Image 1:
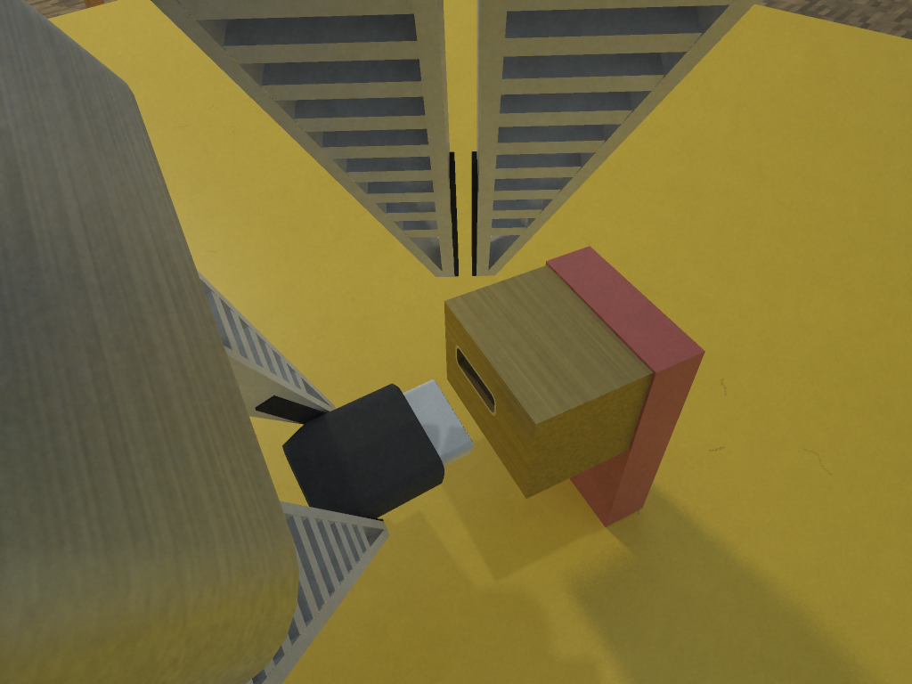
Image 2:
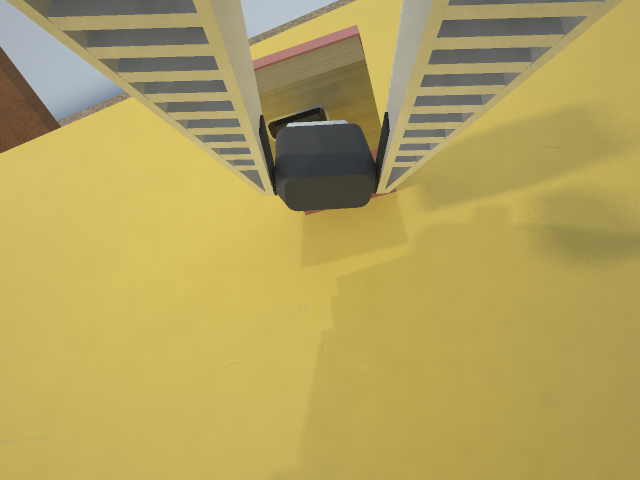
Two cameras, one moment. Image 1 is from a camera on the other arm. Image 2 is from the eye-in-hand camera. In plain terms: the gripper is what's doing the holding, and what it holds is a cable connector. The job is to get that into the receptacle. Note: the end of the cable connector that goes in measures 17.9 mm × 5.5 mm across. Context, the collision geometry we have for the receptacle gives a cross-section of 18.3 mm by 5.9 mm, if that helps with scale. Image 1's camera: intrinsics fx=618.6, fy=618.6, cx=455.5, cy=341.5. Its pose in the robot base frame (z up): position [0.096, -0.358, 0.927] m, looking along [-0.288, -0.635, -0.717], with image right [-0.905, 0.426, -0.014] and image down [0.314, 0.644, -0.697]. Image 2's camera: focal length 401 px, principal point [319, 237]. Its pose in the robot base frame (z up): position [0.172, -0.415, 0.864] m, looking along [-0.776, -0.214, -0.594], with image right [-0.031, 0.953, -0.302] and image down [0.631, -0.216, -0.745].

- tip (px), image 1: [452, 415]
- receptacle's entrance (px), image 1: [475, 379]
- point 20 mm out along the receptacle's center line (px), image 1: [395, 411]
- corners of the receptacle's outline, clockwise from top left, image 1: [456, 345], [495, 398], [494, 415], [457, 362]
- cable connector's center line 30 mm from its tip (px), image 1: [325, 477]
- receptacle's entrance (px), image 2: [297, 123]
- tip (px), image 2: [317, 130]
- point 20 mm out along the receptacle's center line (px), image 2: [294, 153]
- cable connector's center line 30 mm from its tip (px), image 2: [326, 182]
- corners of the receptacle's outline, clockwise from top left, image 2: [266, 123], [322, 105], [328, 123], [273, 140]
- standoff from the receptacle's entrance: 9.2 mm
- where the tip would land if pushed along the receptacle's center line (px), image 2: [317, 117]
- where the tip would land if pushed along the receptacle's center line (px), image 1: [488, 399]
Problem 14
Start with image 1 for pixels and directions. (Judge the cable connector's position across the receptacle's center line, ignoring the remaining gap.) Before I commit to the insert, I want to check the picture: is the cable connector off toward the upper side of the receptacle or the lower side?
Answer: It's off toward the lower side in the picture.
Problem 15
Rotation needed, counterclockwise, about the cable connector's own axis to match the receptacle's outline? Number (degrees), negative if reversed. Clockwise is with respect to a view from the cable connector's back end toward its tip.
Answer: 16
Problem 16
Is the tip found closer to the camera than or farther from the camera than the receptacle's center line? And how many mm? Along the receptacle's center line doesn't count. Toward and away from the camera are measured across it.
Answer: closer, 3.7 mm
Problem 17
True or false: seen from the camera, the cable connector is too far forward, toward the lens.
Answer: True
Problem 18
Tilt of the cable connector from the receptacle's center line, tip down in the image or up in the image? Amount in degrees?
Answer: up, 4°
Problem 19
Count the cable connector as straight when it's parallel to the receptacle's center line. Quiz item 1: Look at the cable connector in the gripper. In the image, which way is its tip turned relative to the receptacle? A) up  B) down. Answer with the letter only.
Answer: A
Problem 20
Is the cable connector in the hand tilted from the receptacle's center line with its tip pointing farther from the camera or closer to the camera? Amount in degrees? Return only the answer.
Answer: farther, 2°
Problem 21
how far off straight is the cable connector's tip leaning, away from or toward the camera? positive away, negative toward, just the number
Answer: +2°
